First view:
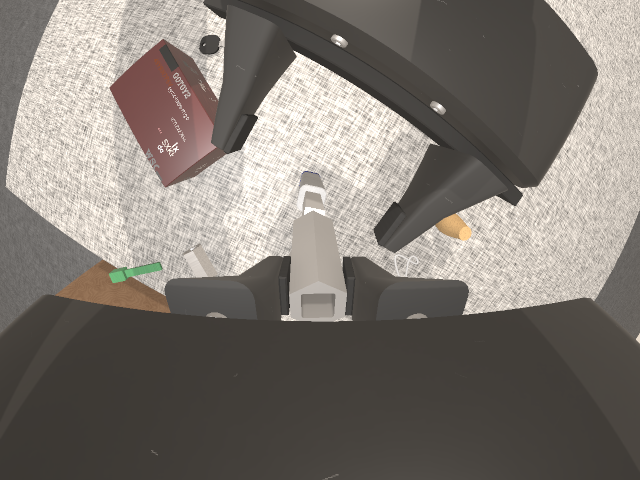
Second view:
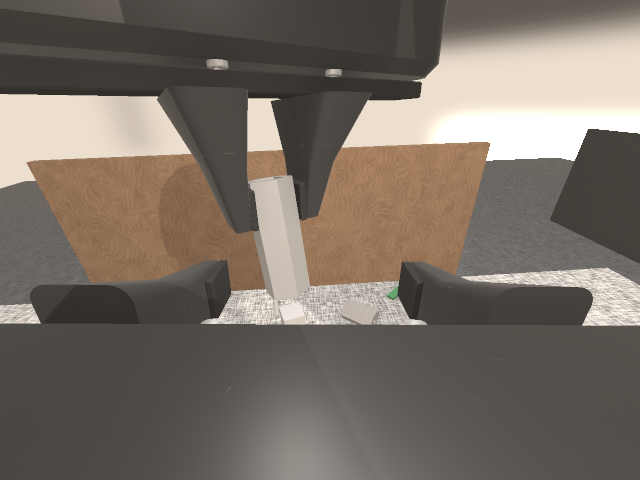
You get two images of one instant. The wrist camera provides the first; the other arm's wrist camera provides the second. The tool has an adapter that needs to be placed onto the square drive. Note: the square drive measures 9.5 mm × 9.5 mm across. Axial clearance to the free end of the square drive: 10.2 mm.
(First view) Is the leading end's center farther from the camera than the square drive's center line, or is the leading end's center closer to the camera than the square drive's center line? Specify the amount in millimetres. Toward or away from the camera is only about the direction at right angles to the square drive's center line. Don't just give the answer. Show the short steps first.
The first view: leading end at (312, 229), square drive at (313, 218)
The second view: leading end at (288, 289), square drive at (291, 311)
Let g be the gap along the axis, d the offset away from the first view's camera, and s the offset to the right in the first view
s ≈ -0.7 mm
In the first view it looks 5.0 mm out along the axis: 0.26 g + 0.97 d + 0.01 s = 5.0
In the second view it looks 9.2 mm out along the axis: 0.74 g + 0.59 d - 0.31 s = 9.2
Solving: g = 10.2 mm, d = 2.4 mm
=> Farther, 2.4 mm
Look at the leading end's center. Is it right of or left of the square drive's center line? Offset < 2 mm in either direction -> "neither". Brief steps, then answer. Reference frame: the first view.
Leading end at (312, 229), square drive at (313, 218)
Gap along the axis ≈ 10.2 mm
Pushed straight on, it lands at (312, 223)
Its miss has a component of 1.5 px left
Scale that way ≈ 2.14 px/mm
Offset = 1.5 / 2.14 = 0.7 mm
=> neither
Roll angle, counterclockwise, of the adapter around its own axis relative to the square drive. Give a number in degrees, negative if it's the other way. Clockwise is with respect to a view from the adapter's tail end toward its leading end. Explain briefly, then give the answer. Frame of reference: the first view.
Across its leading end, its midline runs from (293, 230) to (331, 229)
Matched to the square drive, that would run from (294, 226) to (331, 233)
So it's rolled about 12° counterclockwise
=> 12
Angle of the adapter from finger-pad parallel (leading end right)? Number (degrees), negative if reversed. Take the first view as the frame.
-3
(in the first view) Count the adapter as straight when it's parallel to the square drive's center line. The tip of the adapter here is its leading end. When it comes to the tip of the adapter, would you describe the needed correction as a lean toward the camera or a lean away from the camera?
Away
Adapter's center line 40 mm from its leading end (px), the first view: (316, 290)
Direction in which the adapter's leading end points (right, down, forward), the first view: [-0.05, -0.50, 0.86]
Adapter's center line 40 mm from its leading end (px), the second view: (270, 198)
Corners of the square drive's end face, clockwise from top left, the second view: (279, 306), (299, 301), (305, 315), (283, 321)
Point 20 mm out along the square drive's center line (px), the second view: (288, 274)
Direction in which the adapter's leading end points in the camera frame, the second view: [0.13, 0.93, 0.34]
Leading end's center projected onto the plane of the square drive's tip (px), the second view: (290, 307)
